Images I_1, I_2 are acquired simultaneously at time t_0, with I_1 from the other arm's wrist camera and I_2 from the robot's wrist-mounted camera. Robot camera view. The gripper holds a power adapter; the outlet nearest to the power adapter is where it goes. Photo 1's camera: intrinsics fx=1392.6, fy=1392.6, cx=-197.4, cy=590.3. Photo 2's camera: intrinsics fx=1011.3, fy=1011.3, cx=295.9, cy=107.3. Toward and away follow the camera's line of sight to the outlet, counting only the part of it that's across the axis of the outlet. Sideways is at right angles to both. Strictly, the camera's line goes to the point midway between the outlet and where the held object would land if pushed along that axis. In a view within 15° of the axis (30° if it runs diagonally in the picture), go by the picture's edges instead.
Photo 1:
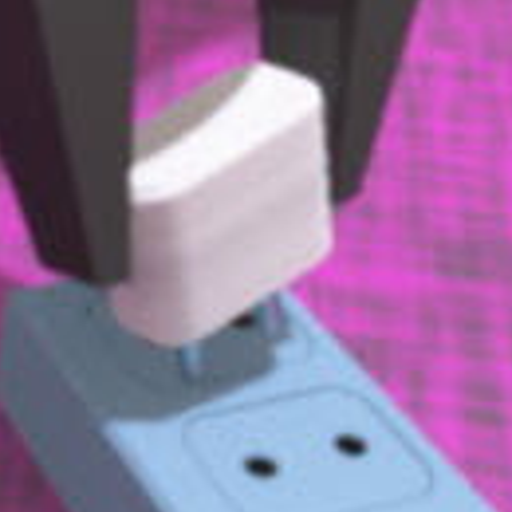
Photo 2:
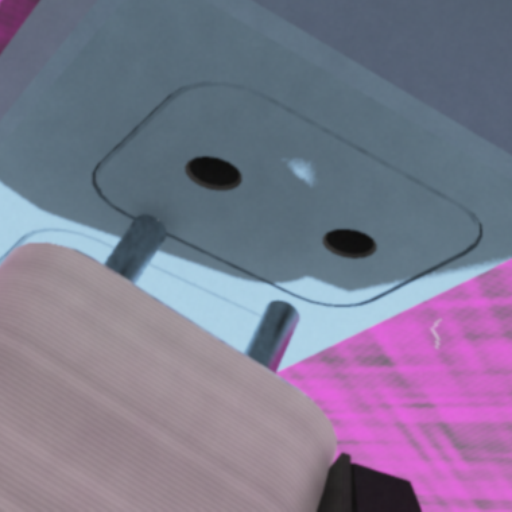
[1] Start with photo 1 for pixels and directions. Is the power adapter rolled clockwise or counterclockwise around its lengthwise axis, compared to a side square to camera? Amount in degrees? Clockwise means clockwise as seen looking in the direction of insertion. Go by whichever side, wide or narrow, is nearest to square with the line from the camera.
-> 36° counterclockwise
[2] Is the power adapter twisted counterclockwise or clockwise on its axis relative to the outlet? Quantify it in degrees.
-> 11° counterclockwise
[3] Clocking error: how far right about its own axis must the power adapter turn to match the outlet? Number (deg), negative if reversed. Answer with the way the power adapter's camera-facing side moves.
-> -11
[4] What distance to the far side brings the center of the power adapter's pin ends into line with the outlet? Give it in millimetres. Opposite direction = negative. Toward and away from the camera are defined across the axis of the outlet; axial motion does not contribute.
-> 10.1
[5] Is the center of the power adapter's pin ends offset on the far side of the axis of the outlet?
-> no
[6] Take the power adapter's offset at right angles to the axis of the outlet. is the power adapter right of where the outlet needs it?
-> yes
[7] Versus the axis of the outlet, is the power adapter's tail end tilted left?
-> yes
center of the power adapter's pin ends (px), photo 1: (231, 353)
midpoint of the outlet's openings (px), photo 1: (198, 327)
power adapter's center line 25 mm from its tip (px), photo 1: (216, 246)
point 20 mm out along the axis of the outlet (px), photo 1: (221, 243)
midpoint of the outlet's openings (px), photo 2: (283, 209)
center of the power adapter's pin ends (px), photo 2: (218, 268)
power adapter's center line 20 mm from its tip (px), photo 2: (147, 392)
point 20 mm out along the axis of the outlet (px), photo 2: (250, 372)
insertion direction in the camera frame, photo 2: [0.16, -0.77, 0.62]
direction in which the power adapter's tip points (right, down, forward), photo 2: [0.31, -0.53, 0.79]
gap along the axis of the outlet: 3.2 mm
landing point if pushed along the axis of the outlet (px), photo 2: (223, 246)
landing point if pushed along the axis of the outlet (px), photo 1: (227, 365)
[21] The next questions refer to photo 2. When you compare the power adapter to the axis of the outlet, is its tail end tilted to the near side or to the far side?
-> near side
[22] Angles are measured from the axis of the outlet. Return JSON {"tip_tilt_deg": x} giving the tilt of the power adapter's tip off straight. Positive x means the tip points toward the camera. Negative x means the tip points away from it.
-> {"tip_tilt_deg": -16}
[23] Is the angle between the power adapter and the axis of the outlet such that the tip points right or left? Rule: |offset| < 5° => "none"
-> right
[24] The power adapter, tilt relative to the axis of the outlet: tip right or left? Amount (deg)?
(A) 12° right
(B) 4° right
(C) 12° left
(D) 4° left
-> A
